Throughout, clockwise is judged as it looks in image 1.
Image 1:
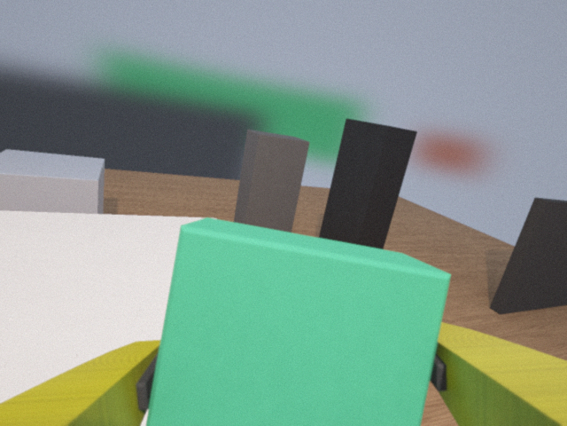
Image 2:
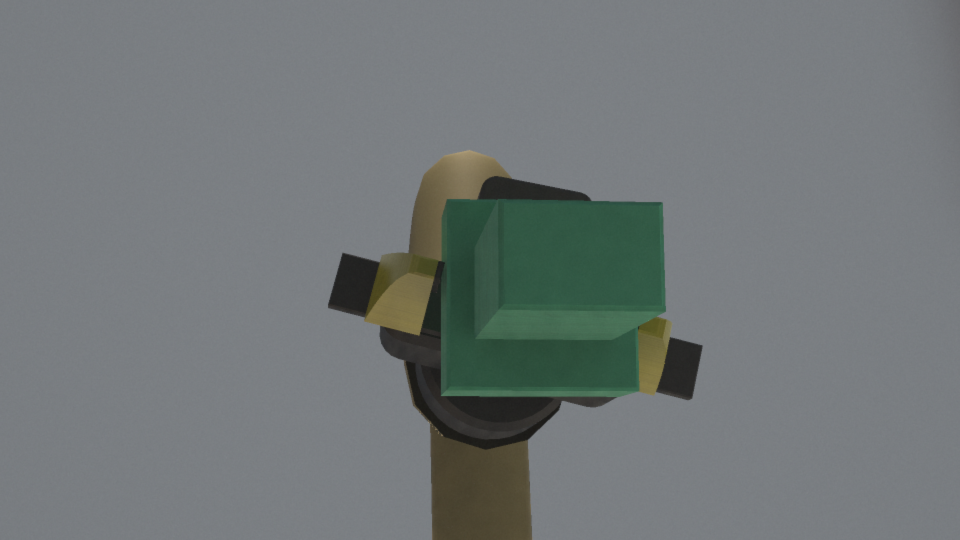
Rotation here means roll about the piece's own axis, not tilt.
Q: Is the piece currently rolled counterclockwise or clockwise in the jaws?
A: clockwise
